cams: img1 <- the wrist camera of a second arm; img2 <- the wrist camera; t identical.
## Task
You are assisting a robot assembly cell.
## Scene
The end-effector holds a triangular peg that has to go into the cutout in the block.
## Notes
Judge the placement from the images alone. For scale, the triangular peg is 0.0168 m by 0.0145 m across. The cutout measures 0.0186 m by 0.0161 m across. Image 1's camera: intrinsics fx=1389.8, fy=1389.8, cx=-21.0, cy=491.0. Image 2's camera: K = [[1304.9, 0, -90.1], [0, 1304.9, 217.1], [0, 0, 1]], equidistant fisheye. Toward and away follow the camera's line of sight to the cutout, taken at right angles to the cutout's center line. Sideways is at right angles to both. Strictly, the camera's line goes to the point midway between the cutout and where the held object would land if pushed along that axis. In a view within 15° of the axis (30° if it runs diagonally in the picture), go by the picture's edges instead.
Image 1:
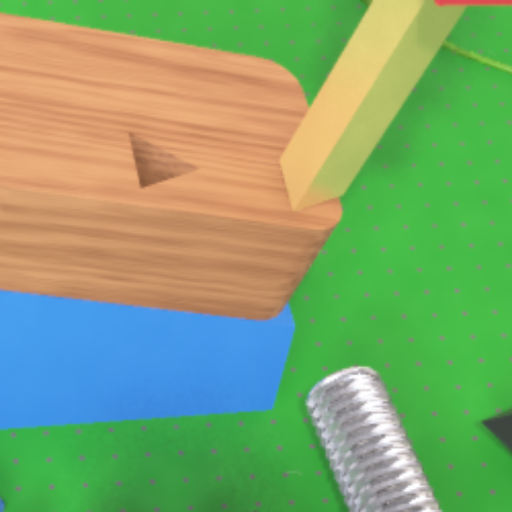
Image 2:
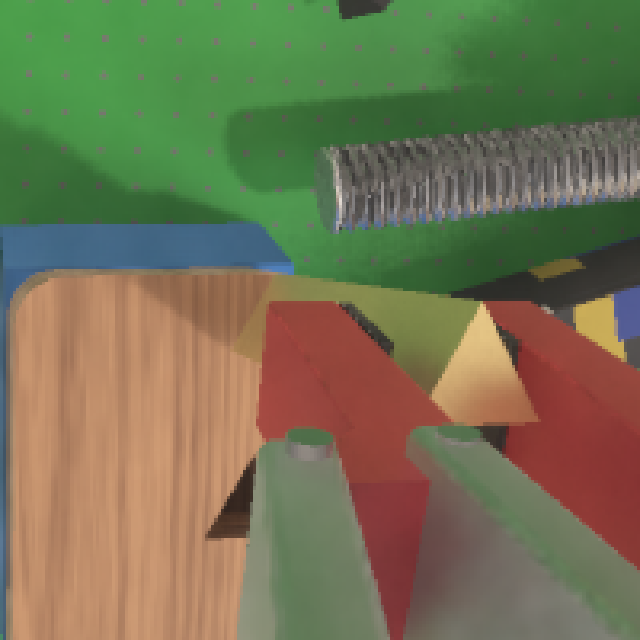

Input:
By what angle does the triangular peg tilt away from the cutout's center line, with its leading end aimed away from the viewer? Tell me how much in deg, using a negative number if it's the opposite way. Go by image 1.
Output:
1
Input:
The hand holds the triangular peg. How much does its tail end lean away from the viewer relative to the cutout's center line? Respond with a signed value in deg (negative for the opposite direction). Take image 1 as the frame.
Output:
-1
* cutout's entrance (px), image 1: (156, 162)
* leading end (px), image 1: (305, 188)
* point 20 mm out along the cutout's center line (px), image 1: (189, 92)
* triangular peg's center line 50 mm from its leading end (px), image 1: (417, 9)
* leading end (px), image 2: (274, 324)
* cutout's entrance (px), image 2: (252, 509)
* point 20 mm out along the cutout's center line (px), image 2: (276, 534)
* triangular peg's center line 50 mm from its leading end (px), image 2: (360, 349)
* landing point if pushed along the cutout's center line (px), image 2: (272, 324)
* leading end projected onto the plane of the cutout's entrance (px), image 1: (302, 193)
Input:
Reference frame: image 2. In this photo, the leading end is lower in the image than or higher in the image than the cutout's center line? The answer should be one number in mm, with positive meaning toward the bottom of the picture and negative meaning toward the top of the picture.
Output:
-35.5
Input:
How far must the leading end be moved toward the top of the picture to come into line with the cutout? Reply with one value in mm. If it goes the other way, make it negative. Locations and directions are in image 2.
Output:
-35.5
